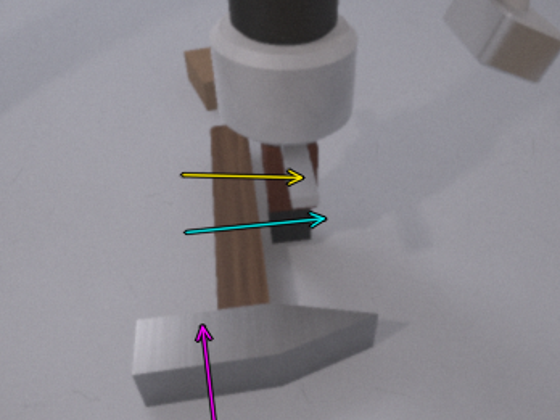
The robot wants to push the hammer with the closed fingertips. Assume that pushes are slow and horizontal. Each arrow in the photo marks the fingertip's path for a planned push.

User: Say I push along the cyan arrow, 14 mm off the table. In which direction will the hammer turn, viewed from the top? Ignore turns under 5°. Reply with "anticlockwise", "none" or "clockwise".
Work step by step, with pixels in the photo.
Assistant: The push goes from (186, 232) to (323, 218).
In the photo, it goes mostly right.
The center of mass is at (239, 334).
The push's line passes above the center of mass.
Pushing right, above the center of mass, turns it clockwise.
Answer: clockwise
